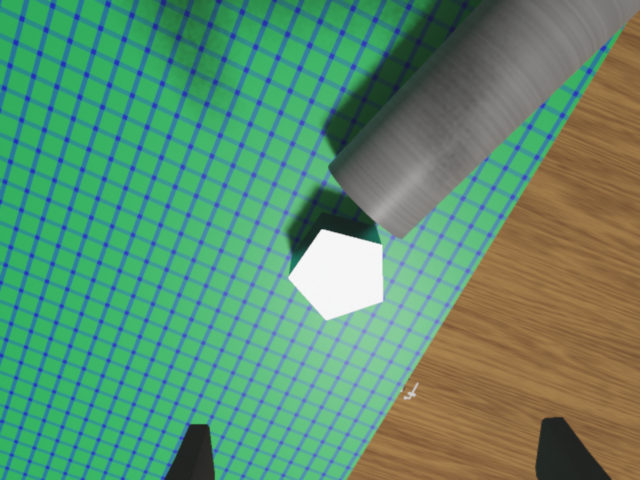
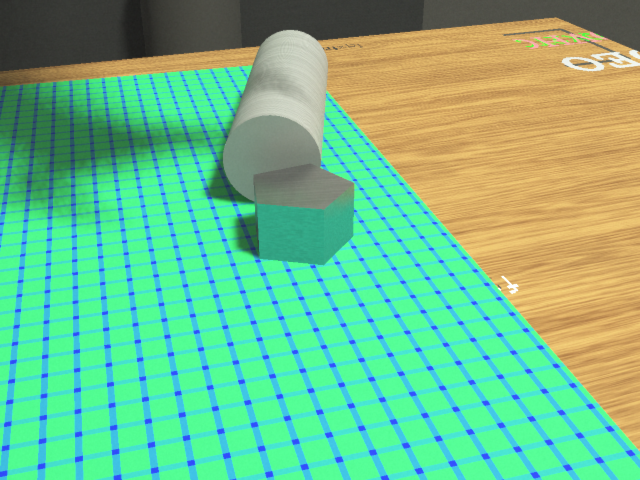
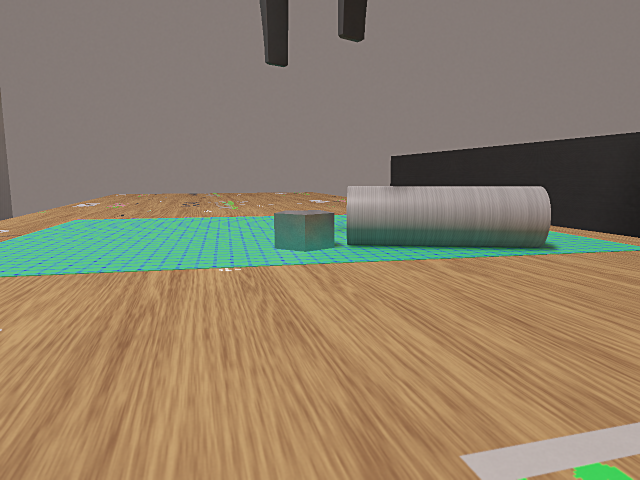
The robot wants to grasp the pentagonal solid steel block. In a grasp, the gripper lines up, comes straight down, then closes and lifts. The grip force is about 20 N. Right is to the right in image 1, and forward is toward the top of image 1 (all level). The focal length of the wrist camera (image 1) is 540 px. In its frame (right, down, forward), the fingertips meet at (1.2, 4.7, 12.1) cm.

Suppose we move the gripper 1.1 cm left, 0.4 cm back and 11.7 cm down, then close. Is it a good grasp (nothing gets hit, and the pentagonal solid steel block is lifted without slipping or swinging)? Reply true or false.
true
